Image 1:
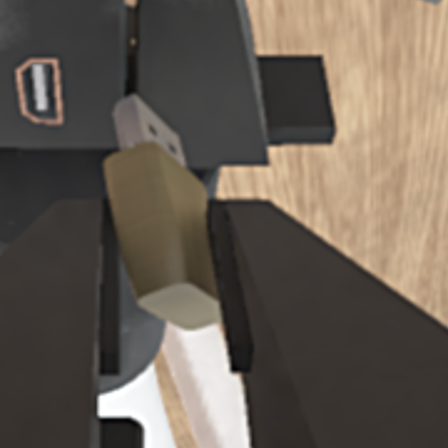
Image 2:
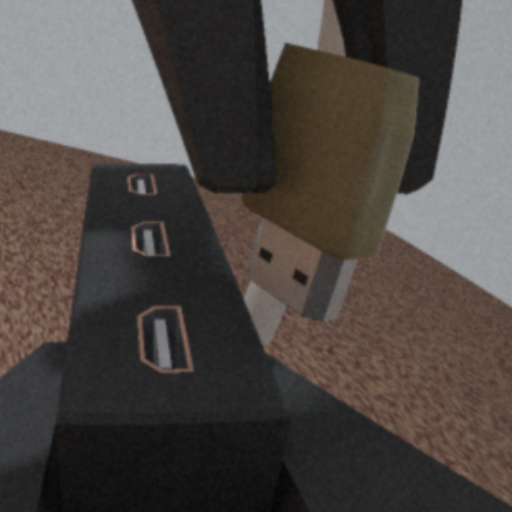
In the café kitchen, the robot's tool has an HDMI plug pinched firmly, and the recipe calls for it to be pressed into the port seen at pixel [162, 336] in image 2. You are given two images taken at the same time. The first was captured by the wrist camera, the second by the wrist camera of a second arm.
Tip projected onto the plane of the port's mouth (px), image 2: x=280, y=332
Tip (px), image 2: x=285, y=295
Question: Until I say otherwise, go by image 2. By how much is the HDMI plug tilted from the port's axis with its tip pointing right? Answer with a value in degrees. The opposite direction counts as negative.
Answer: -10
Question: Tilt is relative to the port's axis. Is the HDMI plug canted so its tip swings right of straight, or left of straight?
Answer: Left
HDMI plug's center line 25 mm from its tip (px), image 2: x=340, y=98
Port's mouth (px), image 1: x=39, y=92
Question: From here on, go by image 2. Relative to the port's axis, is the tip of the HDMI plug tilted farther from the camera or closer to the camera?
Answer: Closer
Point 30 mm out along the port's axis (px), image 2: x=170, y=93
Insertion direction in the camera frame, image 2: [0.00, 0.94, 0.34]
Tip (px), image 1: x=143, y=121
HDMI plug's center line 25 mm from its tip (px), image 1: x=179, y=276
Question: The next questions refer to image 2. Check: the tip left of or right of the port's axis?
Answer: Right
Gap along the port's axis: 5.4 mm
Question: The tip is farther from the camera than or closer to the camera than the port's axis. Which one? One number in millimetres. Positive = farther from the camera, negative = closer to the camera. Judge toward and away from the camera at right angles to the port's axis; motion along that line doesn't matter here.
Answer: 3.6
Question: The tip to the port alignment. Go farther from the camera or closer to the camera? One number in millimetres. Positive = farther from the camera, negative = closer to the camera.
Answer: -3.6
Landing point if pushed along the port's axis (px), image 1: x=142, y=91
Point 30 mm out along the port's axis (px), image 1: x=27, y=277
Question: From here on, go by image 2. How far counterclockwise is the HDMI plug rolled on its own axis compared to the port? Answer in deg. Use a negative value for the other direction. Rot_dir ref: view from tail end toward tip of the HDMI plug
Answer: 29
